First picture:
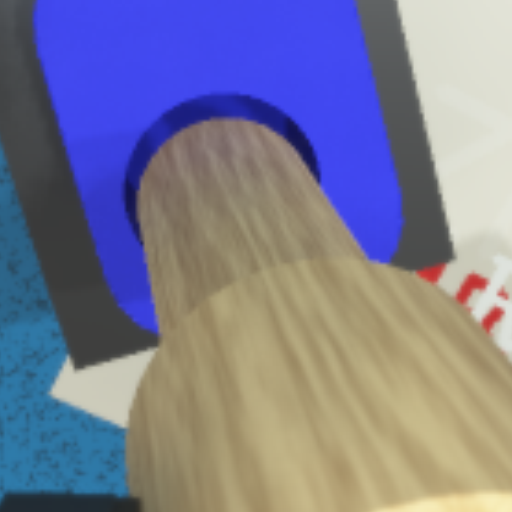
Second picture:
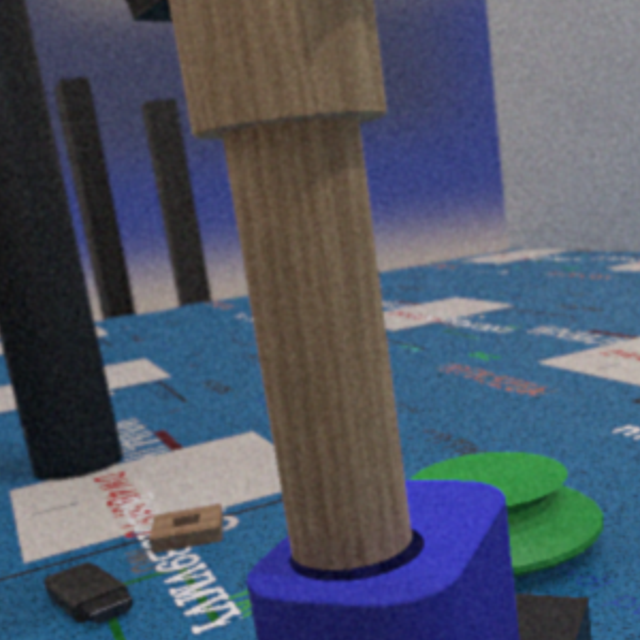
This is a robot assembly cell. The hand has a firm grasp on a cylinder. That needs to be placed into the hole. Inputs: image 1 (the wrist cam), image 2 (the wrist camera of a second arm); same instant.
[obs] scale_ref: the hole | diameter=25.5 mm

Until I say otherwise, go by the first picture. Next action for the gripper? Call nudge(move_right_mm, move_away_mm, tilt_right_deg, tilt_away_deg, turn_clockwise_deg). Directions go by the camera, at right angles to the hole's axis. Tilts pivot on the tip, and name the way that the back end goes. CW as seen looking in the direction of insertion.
nudge(0.4, -1.2, 0, 0, 0)
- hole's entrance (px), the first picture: [223, 190]
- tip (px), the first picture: [225, 203]
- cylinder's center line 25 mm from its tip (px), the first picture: [249, 262]
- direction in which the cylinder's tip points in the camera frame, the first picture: [-0.23, -0.28, 0.93]
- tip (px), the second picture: [351, 542]
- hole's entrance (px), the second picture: [357, 549]
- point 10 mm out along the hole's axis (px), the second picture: [349, 500]
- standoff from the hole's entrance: 2.1 mm
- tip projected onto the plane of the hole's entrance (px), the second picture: [353, 552]
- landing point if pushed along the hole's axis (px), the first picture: [223, 199]

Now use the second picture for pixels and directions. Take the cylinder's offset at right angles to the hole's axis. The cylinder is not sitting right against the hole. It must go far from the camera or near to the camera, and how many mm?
Far from the camera, by 1.0 mm.
